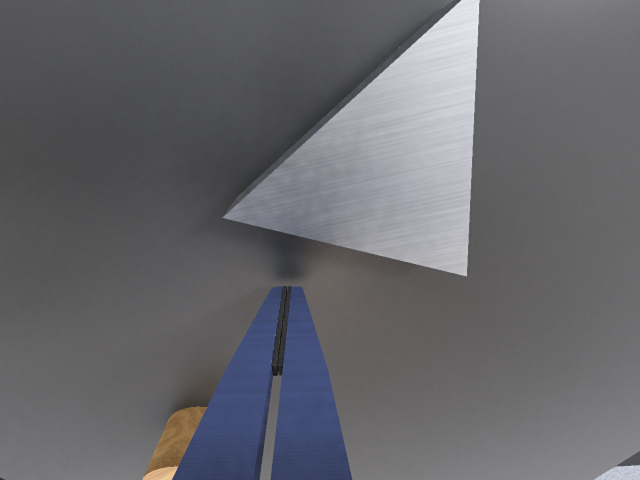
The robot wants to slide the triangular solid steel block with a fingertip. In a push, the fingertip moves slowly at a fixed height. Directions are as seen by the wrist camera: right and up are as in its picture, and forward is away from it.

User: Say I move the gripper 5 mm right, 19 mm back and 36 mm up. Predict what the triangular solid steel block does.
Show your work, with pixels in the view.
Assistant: The push goes from (287, 290) to (295, 184).
In the view, it goes mostly up.
The center of mass is at (377, 174).
The push's line passes left of the center of mass.
Pushing up, left of the center of mass, turns it clockwise.
Answer: It slides, and turns clockwise by about 20° (seen from above).
